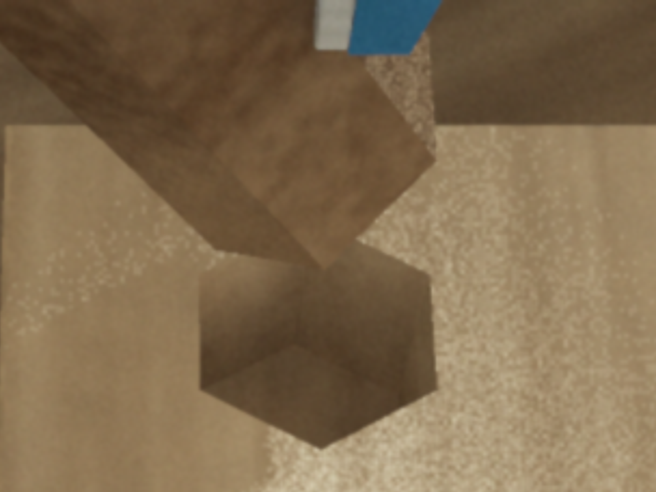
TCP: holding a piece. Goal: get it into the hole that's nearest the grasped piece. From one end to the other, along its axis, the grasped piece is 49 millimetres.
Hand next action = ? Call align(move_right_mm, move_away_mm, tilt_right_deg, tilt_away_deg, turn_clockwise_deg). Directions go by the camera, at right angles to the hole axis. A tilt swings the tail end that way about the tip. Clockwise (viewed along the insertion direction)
align(1.9, -6.4, 33, 9, 0)
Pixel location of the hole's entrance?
(316, 331)
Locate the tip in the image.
(318, 146)
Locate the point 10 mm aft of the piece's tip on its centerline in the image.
(246, 61)
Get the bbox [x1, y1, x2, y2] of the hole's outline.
[198, 225, 436, 442]
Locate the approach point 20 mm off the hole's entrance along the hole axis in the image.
(347, 145)
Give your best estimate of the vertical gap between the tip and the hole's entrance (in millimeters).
12.1
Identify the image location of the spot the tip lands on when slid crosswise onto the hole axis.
(334, 226)
